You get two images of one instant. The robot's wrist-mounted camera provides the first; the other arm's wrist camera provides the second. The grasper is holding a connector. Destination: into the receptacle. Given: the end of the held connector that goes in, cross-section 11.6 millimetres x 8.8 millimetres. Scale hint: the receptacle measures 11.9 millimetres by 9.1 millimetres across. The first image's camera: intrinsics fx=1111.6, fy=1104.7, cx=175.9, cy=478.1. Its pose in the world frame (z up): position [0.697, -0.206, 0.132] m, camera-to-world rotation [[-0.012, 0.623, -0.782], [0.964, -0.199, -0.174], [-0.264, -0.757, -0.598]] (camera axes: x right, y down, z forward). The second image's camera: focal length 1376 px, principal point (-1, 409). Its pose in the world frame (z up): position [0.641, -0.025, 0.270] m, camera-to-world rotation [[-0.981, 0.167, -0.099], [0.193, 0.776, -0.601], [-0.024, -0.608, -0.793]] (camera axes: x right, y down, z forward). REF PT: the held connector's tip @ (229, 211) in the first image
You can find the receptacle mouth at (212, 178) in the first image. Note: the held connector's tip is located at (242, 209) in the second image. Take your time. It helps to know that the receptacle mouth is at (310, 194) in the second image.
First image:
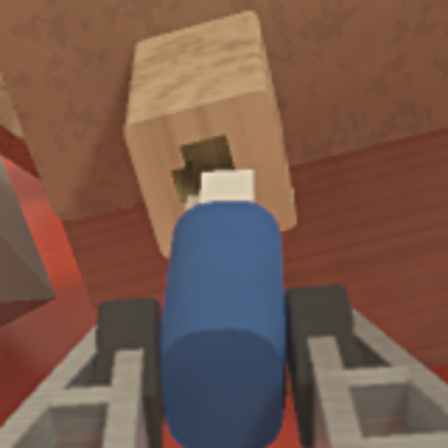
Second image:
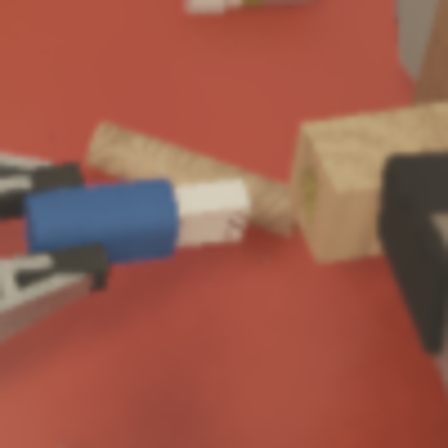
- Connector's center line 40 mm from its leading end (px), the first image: (223, 372)
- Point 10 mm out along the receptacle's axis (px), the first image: (213, 207)
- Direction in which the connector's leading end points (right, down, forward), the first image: [0.05, -0.62, 0.78]
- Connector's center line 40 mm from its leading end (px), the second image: (51, 232)
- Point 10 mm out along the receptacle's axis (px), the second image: (264, 201)
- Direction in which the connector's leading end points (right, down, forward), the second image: [0.99, -0.13, 0.09]
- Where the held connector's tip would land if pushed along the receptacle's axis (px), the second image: (315, 197)
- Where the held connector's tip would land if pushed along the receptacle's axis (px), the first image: (227, 164)
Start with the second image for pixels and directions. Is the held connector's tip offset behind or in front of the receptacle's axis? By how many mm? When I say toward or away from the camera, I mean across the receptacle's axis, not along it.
In front, 2.8 mm
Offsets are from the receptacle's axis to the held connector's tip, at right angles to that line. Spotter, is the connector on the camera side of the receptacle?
Yes
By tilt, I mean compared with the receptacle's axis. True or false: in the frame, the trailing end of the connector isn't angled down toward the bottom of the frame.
True
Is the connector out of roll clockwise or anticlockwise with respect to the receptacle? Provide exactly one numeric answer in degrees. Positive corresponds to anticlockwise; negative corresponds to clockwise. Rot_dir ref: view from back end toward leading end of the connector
-11
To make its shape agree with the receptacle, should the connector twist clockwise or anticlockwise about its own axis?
Anticlockwise
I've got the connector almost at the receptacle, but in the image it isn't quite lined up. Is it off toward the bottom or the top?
bottom
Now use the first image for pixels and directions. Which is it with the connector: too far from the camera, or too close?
Too close to the camera, 1.9 mm.
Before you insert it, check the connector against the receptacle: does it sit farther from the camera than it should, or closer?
Closer
